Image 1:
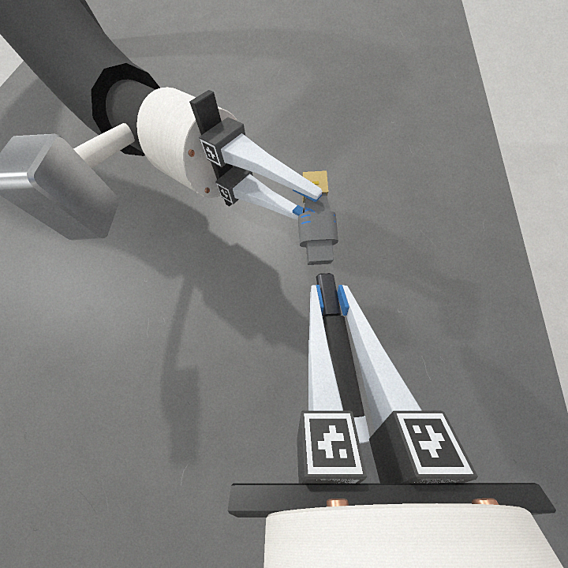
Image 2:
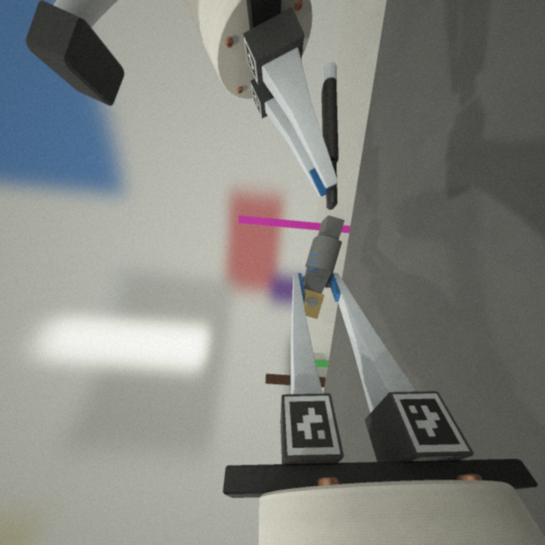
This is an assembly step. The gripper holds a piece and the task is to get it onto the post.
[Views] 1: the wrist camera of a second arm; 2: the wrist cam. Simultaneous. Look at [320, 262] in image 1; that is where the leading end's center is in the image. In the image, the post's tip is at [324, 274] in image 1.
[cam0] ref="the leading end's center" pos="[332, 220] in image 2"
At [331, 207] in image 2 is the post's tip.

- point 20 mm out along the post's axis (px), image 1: [320, 250]
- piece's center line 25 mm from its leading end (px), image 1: [317, 229]
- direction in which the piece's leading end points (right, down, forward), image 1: [0.05, 0.99, -0.14]
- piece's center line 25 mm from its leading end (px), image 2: [322, 256]
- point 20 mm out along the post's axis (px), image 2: [332, 236]
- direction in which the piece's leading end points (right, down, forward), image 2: [0.28, -0.96, -0.01]
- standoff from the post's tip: 9.3 mm
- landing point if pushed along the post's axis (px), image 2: [332, 207]
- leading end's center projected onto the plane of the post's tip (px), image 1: [322, 274]

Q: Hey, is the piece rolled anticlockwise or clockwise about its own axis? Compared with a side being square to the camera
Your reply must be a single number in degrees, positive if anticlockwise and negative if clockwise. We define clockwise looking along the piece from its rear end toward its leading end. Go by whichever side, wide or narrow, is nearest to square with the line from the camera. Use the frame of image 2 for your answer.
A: -12

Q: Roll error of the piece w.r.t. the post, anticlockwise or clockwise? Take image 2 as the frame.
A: clockwise

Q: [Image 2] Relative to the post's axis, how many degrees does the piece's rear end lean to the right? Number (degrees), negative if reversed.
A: -17

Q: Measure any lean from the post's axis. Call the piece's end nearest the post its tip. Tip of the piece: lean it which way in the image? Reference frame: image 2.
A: Left

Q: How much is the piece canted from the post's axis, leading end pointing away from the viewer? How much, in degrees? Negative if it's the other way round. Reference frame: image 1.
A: 17

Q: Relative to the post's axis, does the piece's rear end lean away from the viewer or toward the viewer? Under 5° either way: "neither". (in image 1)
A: toward
